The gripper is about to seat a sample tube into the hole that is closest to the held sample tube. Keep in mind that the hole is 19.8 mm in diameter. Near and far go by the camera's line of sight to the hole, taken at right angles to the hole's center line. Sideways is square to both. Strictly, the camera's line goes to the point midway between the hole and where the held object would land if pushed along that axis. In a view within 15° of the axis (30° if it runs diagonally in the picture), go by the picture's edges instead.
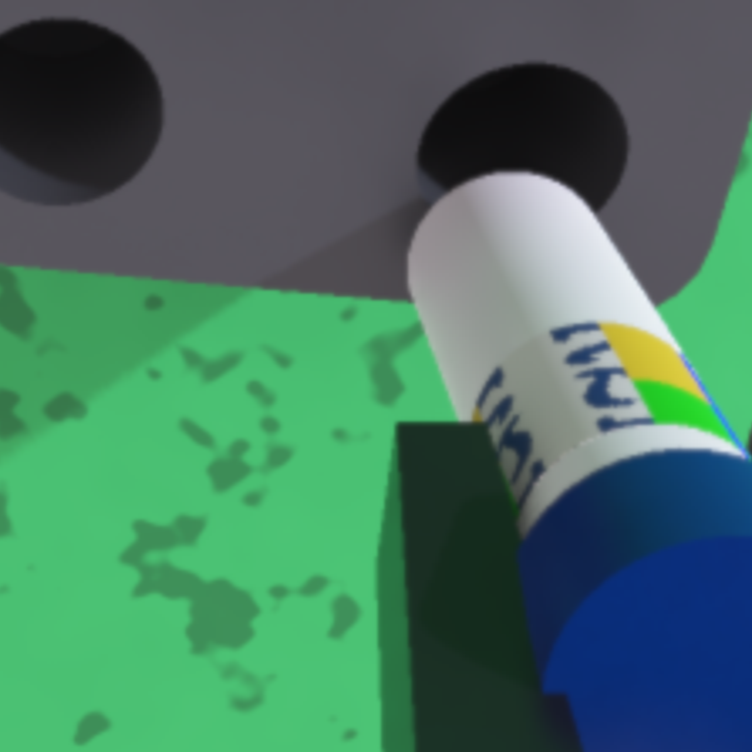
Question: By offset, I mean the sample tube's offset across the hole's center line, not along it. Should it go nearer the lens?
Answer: Yes
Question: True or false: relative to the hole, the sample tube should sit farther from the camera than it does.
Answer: False
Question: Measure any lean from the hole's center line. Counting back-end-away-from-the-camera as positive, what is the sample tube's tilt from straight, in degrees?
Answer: -9.5 degrees
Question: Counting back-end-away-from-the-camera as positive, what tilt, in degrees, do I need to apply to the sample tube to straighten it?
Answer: 9.5 degrees
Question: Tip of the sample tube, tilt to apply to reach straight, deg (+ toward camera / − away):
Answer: 9.5°
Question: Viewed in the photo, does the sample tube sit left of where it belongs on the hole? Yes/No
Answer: Yes
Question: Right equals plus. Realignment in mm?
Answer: 5 mm
